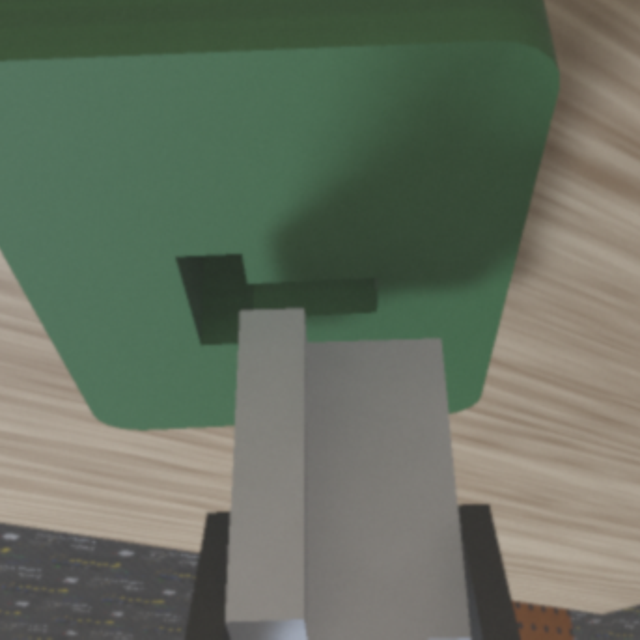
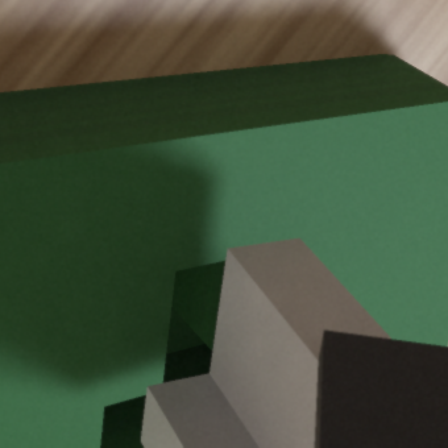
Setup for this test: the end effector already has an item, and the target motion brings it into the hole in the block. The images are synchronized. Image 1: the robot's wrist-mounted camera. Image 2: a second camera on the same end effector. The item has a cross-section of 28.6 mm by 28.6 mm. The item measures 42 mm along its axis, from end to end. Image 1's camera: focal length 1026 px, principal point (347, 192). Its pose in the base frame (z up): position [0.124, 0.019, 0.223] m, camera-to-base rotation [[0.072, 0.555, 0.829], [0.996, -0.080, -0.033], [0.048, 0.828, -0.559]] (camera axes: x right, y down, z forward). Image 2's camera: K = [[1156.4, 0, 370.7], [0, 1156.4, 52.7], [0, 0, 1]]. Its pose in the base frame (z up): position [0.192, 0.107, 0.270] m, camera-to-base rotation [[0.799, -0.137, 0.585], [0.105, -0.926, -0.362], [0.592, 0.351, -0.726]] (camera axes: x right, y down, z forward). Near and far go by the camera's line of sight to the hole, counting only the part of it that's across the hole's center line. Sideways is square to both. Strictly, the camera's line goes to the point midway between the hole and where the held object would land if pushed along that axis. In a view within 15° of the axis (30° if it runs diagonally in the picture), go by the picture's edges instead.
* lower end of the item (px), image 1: (344, 360)
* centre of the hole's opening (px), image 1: (283, 300)
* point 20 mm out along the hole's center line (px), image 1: (285, 423)
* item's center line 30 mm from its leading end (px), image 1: (349, 558)
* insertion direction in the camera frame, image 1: [-0.05, -0.83, 0.56]
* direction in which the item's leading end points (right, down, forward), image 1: [-0.03, -0.77, 0.64]
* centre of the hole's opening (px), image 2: (200, 351)
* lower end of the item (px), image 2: (250, 333)
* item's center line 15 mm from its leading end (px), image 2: (300, 400)
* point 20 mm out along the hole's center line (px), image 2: (273, 431)
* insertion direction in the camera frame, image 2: [-0.59, -0.35, 0.73]
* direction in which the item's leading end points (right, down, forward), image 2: [-0.51, -0.38, 0.78]
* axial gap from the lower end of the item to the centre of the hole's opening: 10.1 mm
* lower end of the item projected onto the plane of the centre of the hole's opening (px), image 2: (213, 296)
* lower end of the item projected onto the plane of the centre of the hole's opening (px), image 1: (341, 300)

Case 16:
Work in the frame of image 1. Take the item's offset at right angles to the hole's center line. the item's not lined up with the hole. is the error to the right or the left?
to the right

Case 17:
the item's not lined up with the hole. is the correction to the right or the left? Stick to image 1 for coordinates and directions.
to the left

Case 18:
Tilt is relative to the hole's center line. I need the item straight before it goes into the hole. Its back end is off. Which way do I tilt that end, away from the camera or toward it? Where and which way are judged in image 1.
Away from the camera.

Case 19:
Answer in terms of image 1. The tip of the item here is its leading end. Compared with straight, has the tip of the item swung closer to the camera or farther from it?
farther

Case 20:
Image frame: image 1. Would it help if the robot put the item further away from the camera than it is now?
No

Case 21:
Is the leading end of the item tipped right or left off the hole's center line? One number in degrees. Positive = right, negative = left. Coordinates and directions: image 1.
+1
